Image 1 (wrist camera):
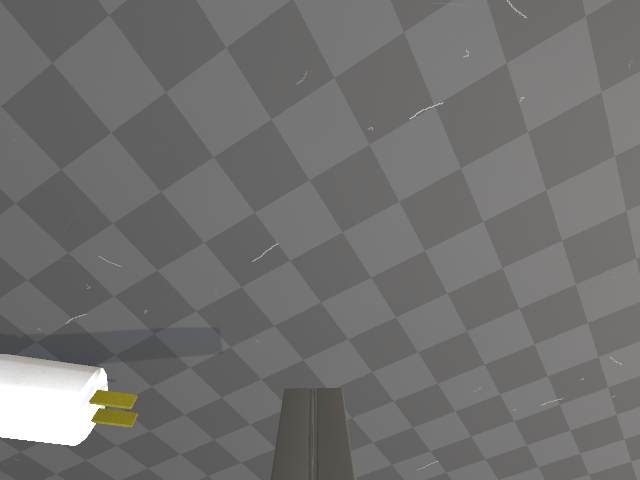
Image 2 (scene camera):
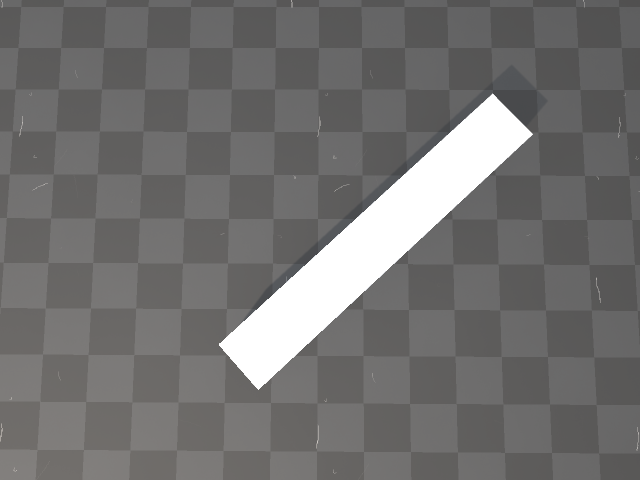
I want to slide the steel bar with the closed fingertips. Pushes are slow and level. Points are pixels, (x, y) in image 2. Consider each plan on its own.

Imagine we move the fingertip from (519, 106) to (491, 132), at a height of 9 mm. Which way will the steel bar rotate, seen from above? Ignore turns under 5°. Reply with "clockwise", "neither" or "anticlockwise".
neither

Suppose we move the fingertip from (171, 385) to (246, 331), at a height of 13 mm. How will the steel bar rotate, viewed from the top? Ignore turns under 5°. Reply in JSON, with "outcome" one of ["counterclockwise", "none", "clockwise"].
{"outcome": "none"}

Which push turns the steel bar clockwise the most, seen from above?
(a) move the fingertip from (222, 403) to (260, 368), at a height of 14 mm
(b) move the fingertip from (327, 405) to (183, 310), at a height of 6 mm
(b)

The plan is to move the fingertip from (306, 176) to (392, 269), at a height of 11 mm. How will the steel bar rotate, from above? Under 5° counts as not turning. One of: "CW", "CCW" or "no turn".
CCW

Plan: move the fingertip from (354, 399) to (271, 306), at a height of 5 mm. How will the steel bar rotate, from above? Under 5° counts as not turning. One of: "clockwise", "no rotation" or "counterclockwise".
clockwise

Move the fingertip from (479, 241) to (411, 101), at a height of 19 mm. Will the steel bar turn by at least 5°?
Yes

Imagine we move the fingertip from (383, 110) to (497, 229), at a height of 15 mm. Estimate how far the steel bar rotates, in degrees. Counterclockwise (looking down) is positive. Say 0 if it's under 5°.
-34

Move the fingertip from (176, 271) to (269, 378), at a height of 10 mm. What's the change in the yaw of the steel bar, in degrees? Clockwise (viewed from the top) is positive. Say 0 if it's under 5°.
-17

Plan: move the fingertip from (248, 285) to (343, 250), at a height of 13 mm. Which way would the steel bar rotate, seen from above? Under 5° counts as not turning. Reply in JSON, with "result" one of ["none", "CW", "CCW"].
{"result": "CCW"}

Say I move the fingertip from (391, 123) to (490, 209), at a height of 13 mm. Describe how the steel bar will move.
It slides, and turns clockwise by about 30° (seen from above).
